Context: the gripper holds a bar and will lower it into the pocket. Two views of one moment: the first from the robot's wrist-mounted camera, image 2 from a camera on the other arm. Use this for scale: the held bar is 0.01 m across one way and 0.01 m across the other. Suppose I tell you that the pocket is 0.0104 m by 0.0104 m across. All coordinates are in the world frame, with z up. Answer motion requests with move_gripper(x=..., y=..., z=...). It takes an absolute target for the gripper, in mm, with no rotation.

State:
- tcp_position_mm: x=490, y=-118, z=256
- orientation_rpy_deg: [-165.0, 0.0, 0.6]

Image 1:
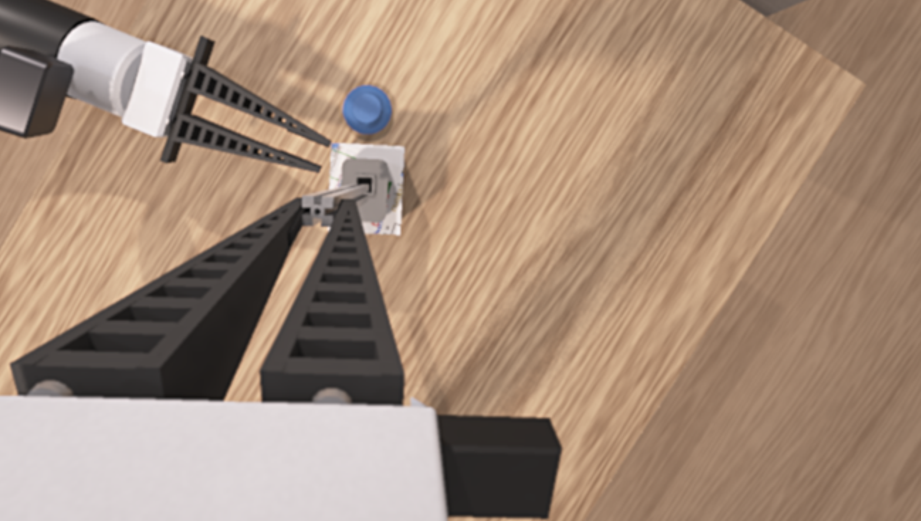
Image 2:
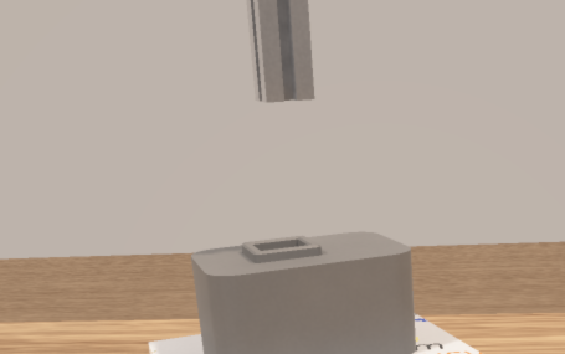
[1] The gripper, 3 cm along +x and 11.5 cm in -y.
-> move_gripper(x=520, y=-233, z=256)
